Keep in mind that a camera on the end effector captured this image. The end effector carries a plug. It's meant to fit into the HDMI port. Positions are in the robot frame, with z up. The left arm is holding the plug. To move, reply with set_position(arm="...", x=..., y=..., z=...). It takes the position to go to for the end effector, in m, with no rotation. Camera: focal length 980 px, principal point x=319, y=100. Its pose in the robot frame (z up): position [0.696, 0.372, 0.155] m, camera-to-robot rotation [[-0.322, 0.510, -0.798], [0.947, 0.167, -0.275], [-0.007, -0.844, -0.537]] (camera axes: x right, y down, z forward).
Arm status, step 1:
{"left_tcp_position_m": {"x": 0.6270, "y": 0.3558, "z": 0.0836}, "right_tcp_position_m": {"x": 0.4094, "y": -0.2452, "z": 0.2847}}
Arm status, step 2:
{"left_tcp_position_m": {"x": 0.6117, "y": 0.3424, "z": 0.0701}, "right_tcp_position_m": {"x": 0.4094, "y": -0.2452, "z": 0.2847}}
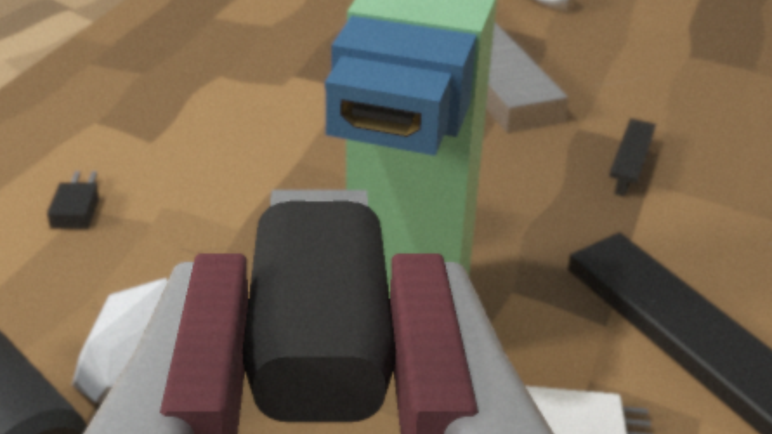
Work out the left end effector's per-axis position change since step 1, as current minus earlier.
{"x": -0.0153, "y": -0.0134, "z": -0.0135}

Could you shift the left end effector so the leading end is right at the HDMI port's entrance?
set_position(arm="left", x=0.5753, y=0.3418, z=0.0620)
